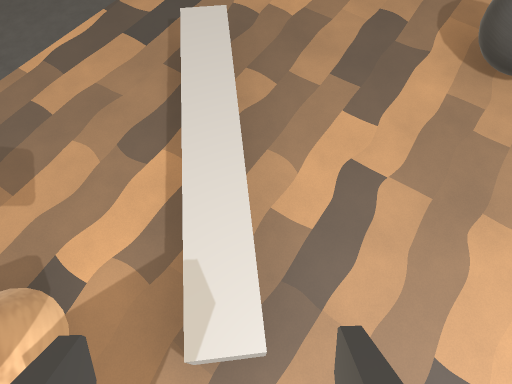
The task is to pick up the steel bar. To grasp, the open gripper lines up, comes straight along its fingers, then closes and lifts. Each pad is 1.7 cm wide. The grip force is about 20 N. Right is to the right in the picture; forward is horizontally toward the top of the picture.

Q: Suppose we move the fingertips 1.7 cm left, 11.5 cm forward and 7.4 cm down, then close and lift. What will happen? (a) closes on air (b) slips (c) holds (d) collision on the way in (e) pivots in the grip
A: b

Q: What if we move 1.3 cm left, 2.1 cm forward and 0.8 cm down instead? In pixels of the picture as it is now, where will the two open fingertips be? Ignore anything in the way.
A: (76, 281) and (278, 275)

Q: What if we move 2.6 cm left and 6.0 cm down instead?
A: (88, 368) and (238, 362)
